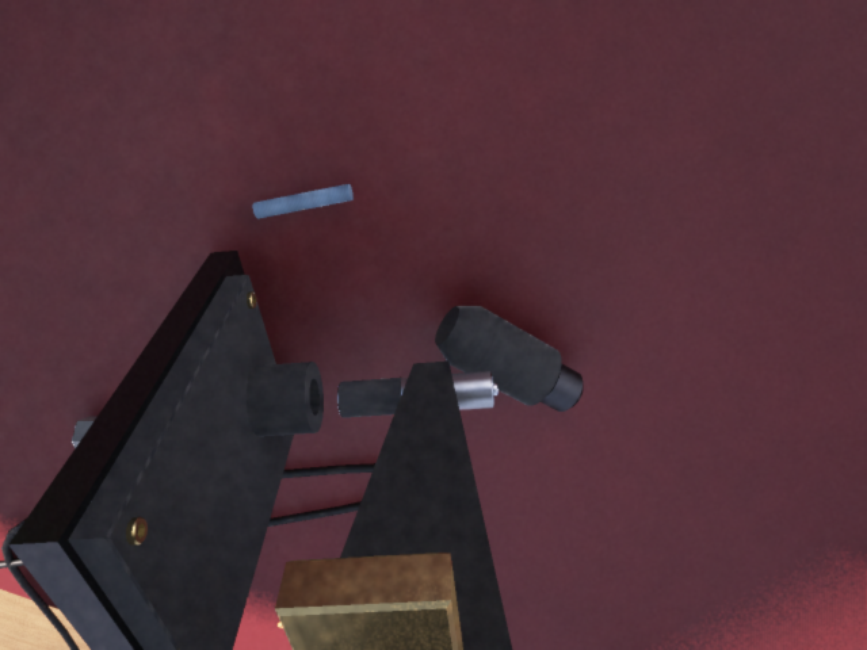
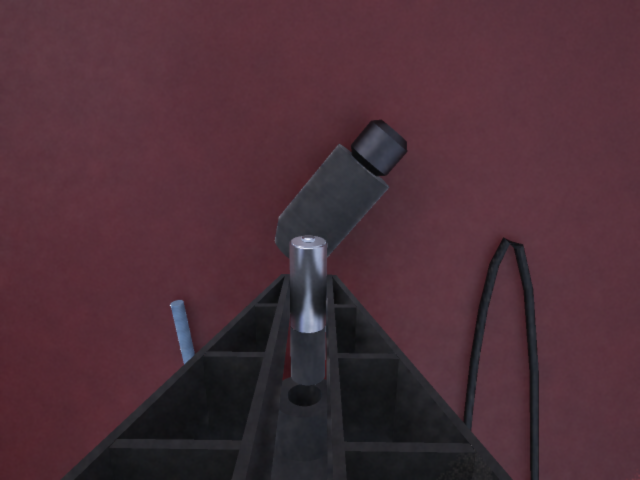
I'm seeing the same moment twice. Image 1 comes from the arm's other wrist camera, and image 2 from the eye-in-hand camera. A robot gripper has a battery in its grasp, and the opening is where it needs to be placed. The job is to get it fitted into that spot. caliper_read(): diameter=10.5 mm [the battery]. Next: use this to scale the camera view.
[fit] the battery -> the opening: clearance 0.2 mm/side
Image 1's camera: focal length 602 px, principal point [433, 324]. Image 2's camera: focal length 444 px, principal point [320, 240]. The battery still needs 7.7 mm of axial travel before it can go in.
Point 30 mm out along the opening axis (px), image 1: [417, 389]
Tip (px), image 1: [341, 399]
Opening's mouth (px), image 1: [314, 397]
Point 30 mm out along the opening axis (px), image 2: [304, 309]
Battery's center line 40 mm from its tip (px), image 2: [308, 254]
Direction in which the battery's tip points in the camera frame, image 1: [-1.00, 0.08, 0.06]

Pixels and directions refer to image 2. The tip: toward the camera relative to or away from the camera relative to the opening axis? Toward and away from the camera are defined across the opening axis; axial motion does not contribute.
Toward

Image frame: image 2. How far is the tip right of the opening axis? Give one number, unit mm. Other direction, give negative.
1

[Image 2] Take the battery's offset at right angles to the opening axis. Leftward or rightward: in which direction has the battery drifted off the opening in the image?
Rightward
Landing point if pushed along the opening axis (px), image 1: [314, 401]
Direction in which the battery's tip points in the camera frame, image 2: [-0.01, 0.95, 0.32]
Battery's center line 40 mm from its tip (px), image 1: [478, 390]
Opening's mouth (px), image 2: [304, 394]
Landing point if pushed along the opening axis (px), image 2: [307, 396]
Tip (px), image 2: [307, 375]
